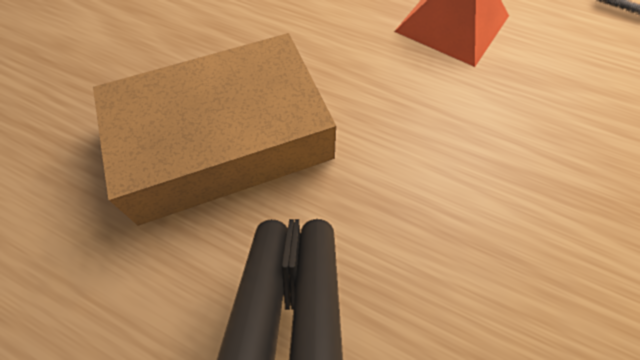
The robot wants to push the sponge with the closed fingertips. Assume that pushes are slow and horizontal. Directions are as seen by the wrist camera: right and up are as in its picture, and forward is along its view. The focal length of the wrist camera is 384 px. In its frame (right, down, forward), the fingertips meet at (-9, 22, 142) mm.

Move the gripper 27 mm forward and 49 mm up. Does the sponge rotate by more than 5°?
Yes.

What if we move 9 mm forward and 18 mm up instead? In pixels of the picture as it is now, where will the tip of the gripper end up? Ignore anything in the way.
(296, 188)

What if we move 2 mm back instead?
(294, 239)
